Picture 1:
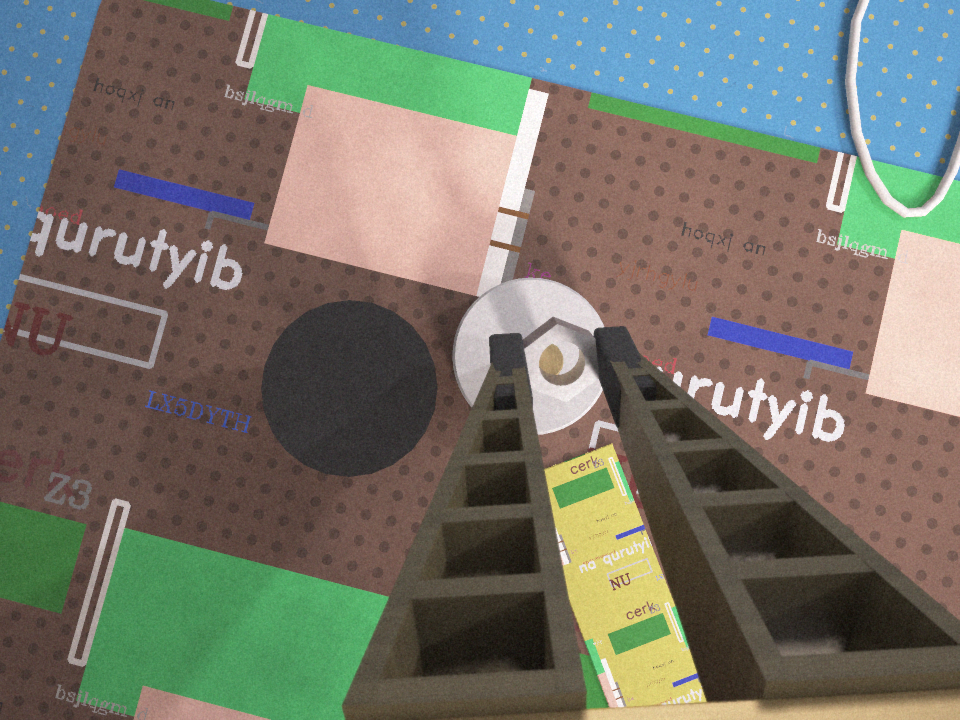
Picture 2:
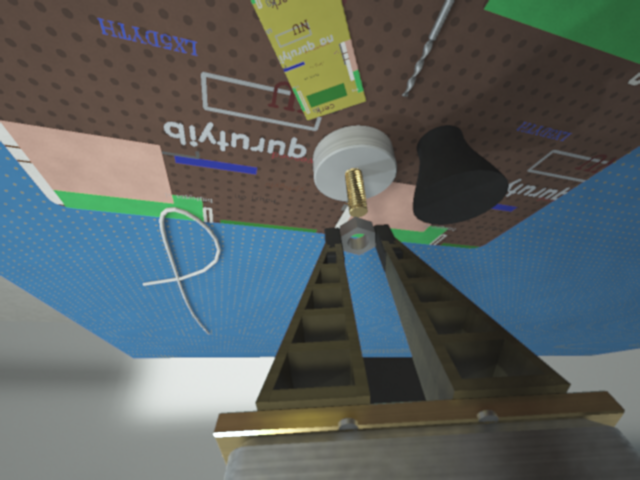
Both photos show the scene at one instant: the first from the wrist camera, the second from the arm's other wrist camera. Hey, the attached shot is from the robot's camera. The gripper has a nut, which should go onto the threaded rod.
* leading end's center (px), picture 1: [557, 353]
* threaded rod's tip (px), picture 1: [544, 360]
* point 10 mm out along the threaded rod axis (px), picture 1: [547, 358]
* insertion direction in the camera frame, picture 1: [0.01, 0.06, 1.00]
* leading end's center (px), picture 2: [356, 230]
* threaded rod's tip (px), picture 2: [358, 212]
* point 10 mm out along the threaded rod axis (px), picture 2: [360, 226]
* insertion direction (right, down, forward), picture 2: [-0.04, -0.87, 0.49]
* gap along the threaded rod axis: 12 mm
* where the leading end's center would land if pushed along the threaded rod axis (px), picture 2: [354, 213]
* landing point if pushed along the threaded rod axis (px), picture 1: [552, 356]
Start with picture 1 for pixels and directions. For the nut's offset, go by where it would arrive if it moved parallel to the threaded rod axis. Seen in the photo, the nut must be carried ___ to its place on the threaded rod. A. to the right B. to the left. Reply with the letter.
B
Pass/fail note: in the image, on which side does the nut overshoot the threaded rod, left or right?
Right
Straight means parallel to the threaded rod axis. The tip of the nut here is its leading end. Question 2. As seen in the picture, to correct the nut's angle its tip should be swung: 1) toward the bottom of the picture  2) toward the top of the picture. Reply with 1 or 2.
1
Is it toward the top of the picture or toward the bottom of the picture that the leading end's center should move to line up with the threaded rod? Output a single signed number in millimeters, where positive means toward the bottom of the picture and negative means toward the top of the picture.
1
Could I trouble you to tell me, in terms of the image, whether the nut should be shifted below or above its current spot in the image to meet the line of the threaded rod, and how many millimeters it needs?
Below, 1 mm
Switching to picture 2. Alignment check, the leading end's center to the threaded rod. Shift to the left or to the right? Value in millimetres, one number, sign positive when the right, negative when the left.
3
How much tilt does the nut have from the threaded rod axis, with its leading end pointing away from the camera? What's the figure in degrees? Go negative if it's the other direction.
19
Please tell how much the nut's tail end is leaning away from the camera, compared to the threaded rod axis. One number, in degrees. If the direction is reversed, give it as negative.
-19
